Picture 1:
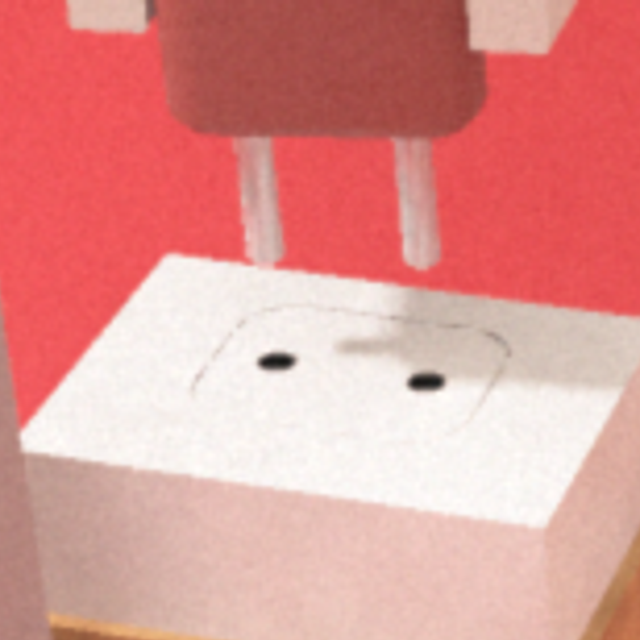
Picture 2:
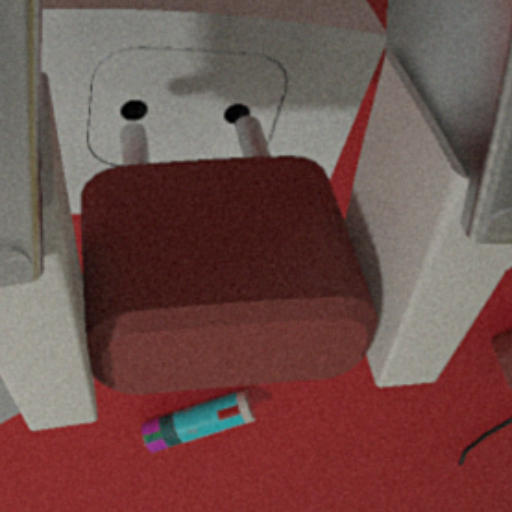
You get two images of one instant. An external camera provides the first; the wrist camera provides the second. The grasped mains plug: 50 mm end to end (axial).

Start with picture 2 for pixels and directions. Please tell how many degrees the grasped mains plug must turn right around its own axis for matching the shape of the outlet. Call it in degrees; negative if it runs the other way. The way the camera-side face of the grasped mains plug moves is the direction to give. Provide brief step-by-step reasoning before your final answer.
Across its leading end, its midline runs from [120, 132] to [259, 123]
Matched to the outlet, that would run from [120, 124] to [258, 132]
So it's rolled about 9° left
So: +9

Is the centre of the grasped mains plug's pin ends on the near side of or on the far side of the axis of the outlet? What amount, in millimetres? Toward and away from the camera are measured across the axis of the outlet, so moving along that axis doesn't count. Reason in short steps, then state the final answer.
Picture 2: leading end at [190, 127], outlet at [186, 111]
Picture 1: leading end at [344, 259], outlet at [351, 372]
Let g be the gap along the axis, d the offset away from picture 2's camera, and s the offset to the right in picture 2
s ≈ 0.0 mm
In picture 2 it looks 2.8 mm out along the axis: 0.62 g + 0.79 d = 2.8
In picture 1 it looks 13.2 mm out along the axis: 0.87 g - 0.5 d - 0.02 s = 13.2
Solving: g = 11.9 mm, d = -5.8 mm
So: 5.8 mm to the near side

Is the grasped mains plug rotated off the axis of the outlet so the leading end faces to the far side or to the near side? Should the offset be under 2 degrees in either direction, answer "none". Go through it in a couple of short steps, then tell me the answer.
If it were straight, the grasped mains plug would be seen about 39° from end-on
It's seen about 36° from end-on
Its tail end leans 39 - 36 = 3° to the near side, so its leading end points to the far side
So: far side

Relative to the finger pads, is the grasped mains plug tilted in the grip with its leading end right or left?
right

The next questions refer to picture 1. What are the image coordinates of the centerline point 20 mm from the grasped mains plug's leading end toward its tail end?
[328, 99]

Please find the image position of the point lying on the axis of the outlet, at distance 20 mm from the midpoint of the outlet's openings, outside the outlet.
[339, 221]

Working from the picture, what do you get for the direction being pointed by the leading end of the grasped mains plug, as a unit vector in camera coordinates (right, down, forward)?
[0.03, 0.81, 0.59]

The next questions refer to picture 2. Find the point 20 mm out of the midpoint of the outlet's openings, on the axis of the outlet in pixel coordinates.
[204, 182]

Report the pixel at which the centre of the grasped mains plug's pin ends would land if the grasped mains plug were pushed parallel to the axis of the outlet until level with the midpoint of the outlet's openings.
[180, 87]

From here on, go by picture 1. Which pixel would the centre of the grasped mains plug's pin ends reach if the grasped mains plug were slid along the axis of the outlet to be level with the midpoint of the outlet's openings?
[351, 348]
